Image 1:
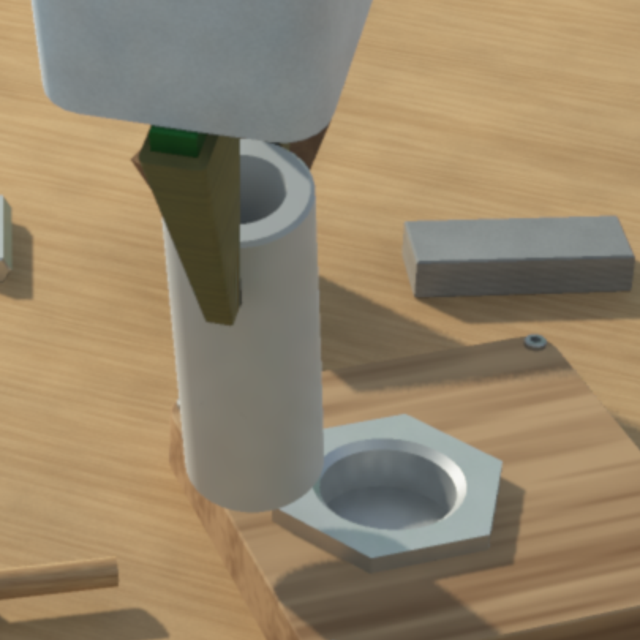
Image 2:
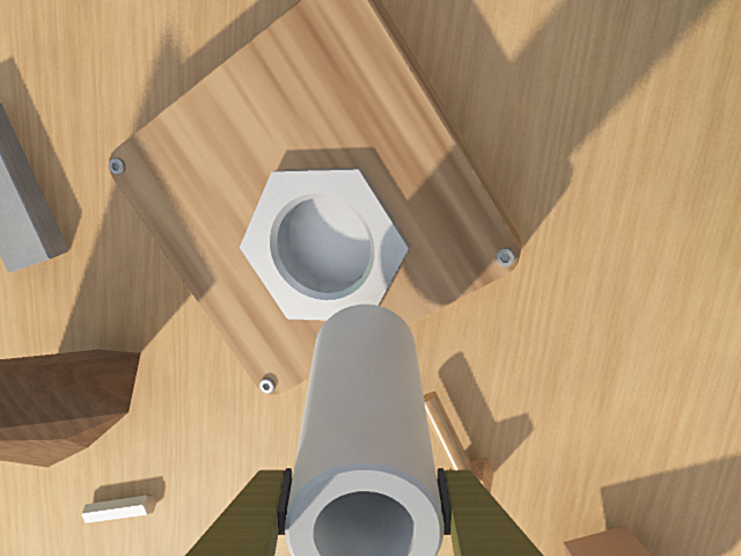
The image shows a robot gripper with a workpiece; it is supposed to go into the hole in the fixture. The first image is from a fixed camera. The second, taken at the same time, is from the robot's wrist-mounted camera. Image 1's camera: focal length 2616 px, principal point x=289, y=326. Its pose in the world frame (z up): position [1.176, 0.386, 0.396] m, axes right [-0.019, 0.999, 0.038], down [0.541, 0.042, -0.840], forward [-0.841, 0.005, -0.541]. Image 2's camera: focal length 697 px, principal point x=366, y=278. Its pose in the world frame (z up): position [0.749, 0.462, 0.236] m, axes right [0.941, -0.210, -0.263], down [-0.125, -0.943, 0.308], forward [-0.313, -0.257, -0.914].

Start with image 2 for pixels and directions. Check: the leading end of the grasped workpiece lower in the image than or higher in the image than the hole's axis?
Lower
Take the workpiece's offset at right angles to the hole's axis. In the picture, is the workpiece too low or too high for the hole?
It's too low in the picture.
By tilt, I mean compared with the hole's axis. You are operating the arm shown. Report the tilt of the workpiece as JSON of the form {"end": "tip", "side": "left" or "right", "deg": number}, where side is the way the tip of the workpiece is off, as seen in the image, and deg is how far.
{"end": "tip", "side": "left", "deg": 15.3}
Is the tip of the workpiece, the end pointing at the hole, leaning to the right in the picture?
No
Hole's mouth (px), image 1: x=388, y=483
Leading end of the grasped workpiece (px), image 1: x=254, y=457
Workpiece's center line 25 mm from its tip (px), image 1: x=250, y=388
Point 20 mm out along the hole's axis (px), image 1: x=393, y=415
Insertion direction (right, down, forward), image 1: [-0.04, 0.84, 0.54]
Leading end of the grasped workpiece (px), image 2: x=365, y=351
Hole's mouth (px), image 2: x=321, y=248
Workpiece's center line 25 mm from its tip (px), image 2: x=365, y=387
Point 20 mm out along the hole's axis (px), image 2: x=300, y=265
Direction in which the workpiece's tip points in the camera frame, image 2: [0.00, -0.32, 0.95]
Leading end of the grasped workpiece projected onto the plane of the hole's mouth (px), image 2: x=376, y=333
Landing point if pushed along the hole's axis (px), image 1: x=252, y=509
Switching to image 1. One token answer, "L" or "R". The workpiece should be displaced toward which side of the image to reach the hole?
R
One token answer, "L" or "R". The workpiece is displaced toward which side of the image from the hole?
L
